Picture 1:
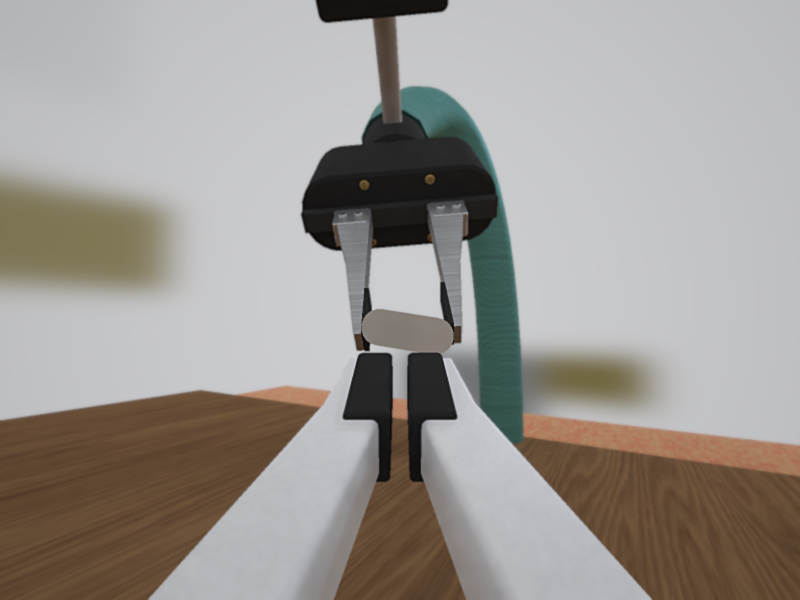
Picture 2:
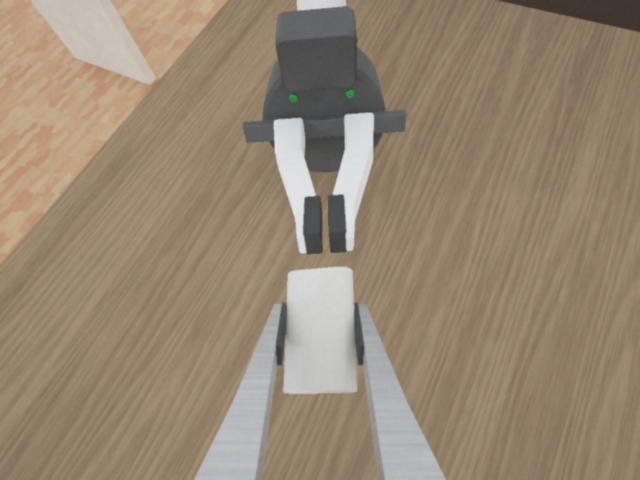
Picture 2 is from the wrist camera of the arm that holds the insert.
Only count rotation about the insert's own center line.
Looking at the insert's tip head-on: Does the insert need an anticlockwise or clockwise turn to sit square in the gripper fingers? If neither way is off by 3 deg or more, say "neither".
Anticlockwise
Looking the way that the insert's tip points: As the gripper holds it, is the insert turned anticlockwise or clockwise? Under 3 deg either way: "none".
Anticlockwise
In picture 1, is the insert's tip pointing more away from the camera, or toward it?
Toward
